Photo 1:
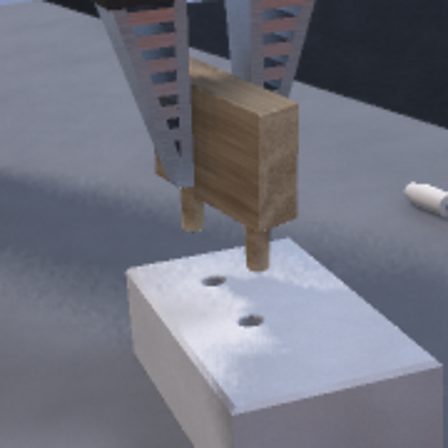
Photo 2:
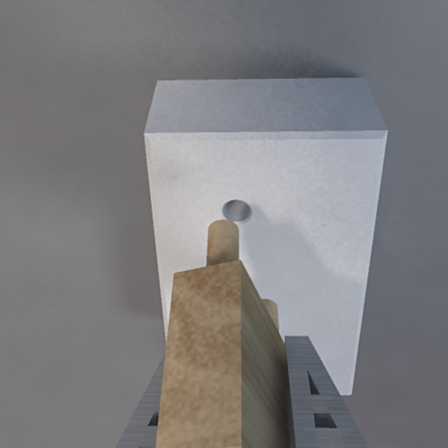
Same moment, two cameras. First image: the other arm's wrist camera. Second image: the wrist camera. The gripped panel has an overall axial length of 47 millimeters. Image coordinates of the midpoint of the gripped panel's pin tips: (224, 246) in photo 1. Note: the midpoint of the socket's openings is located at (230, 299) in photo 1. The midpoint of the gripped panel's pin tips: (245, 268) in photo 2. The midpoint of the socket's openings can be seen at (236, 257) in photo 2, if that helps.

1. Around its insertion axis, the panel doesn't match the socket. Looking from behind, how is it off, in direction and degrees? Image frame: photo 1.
Counter-clockwise by 18°
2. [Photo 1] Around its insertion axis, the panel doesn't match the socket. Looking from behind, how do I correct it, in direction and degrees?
Clockwise by 18°
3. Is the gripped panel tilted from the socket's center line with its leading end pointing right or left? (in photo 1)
left
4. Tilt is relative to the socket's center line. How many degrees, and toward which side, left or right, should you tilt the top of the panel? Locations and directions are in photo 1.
2 degrees, left
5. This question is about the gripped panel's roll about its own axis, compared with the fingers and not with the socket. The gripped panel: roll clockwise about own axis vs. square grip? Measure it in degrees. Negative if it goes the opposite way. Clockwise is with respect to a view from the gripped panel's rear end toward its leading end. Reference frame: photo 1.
-18
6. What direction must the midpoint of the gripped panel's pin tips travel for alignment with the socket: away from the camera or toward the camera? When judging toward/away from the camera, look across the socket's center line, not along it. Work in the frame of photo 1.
toward
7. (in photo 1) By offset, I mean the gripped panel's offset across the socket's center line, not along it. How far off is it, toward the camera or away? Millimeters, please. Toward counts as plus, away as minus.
-8 mm
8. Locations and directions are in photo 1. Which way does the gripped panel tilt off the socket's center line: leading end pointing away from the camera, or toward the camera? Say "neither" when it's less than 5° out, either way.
away
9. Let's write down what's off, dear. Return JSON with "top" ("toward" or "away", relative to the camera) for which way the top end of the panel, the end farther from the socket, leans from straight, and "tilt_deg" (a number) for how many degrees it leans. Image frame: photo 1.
{"top": "toward", "tilt_deg": 8}
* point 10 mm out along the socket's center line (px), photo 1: (228, 265)
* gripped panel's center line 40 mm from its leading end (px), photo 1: (221, 110)
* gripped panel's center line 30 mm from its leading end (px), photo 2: (246, 404)
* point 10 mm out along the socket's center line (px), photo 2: (237, 288)
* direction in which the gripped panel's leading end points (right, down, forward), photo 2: [0.03, -0.62, 0.78]
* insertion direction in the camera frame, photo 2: [0.03, -0.51, 0.86]
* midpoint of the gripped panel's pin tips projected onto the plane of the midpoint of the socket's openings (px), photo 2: (244, 232)
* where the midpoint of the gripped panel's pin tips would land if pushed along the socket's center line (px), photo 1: (227, 287)
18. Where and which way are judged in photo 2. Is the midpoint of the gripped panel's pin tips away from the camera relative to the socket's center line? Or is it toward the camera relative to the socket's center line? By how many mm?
toward, 8 mm
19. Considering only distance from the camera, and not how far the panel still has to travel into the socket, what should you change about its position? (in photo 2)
Move it farther from the camera
